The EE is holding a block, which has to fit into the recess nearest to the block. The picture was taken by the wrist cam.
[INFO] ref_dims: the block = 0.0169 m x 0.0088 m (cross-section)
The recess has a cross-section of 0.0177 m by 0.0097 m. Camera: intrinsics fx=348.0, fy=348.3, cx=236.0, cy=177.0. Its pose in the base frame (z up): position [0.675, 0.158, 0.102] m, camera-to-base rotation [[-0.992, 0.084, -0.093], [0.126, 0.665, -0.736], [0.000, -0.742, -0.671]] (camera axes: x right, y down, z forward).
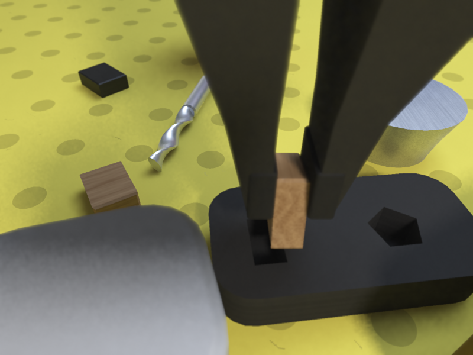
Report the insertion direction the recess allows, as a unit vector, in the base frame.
[0.00, 0.00, -1.00]
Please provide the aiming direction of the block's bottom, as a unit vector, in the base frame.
[0.03, 0.22, -0.97]
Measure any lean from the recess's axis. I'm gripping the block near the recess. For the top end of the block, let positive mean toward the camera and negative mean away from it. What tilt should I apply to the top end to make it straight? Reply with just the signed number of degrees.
13
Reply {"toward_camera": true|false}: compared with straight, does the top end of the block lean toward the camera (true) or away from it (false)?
{"toward_camera": false}
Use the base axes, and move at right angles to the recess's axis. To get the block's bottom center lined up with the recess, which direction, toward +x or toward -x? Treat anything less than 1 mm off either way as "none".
+x
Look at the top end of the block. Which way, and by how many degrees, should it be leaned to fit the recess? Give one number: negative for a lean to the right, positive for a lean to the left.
-2°
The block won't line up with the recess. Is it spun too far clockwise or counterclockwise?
It's spun 7° too far clockwise.
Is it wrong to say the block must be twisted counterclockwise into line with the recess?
No
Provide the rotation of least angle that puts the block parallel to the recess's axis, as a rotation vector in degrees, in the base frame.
[-13, 2, 0]
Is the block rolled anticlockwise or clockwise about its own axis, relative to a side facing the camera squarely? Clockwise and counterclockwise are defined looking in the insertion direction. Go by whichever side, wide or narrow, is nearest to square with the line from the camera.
anticlockwise
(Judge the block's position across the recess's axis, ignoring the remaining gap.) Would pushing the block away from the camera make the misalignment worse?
Yes
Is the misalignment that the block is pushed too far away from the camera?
Yes
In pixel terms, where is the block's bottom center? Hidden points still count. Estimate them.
[283, 231]
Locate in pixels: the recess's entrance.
[265, 239]
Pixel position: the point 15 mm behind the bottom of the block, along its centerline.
[286, 189]
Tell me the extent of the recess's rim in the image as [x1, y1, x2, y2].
[246, 216, 287, 265]
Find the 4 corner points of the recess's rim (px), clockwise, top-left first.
[246, 219], [275, 216], [287, 262], [254, 265]
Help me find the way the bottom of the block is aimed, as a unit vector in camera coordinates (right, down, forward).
[0.00, 0.87, 0.49]
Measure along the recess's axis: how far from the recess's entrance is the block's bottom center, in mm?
3.0 mm
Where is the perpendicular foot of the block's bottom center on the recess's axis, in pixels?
[266, 233]
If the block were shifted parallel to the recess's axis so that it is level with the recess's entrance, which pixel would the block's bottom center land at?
[282, 237]
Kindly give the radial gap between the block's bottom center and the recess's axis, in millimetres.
5.2 mm
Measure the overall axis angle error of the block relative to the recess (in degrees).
13 deg
